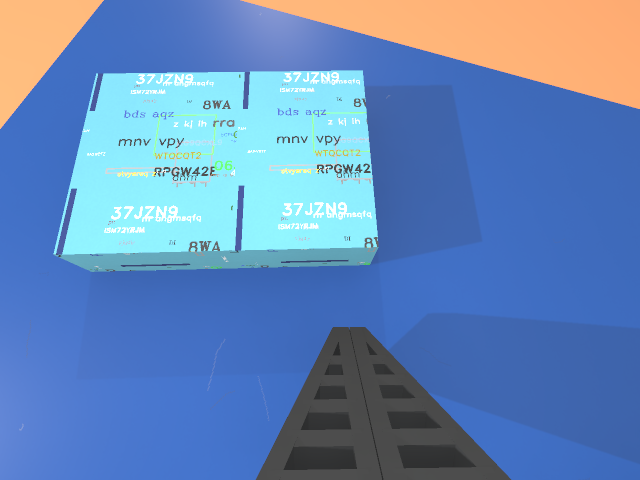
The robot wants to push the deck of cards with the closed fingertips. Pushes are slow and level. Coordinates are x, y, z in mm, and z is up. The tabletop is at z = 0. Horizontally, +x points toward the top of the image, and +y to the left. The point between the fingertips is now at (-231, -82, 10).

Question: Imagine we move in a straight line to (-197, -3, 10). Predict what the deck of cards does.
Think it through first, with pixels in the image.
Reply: The push goes from (348, 353) to (98, 239).
In the image, it goes mostly left.
The center of mass is at (231, 168).
The push's line passes below the center of mass.
Pushing left, below the center of mass, turns it clockwise.
Answer: It slides, and turns clockwise by about 15° (seen from above).

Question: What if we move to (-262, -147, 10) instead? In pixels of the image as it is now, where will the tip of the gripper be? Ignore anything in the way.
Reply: (596, 474)
